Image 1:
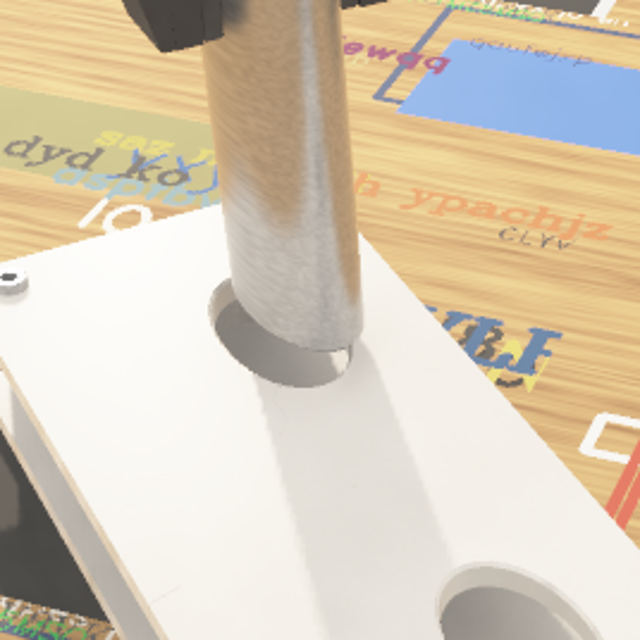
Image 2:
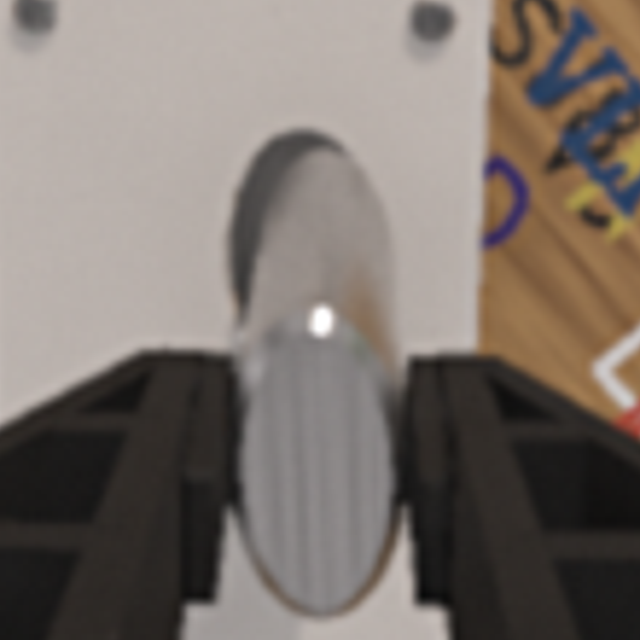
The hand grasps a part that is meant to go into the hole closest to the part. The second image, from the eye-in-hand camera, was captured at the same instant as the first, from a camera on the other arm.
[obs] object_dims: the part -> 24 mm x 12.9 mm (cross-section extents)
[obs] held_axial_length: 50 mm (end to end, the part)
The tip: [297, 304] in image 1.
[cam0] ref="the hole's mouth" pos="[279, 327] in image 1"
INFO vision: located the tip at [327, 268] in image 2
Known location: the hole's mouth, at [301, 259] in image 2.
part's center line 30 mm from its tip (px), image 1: [273, 74]
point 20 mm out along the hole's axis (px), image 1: [263, 180]
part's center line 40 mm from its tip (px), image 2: [319, 424]
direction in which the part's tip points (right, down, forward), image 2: [0.01, -0.26, 0.97]
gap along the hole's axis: 2.5 mm
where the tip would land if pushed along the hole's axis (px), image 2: [327, 260]
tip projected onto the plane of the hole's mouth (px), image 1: [299, 322]
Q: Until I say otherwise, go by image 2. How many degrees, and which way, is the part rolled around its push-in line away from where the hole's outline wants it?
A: 3° counterclockwise.
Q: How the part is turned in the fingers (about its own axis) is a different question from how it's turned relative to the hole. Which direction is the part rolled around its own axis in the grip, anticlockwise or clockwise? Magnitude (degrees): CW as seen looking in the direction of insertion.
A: anticlockwise, 3°
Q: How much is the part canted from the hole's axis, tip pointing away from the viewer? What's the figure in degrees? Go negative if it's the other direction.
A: 0
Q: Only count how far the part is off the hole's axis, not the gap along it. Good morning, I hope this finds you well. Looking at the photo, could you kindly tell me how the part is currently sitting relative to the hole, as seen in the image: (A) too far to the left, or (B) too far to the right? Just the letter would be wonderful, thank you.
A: B
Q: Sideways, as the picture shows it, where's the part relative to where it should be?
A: Too far right
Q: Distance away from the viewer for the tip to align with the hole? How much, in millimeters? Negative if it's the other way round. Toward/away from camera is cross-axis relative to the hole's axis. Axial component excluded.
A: 0.0
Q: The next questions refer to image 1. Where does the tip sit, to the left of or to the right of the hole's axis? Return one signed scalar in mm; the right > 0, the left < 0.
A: 2.5
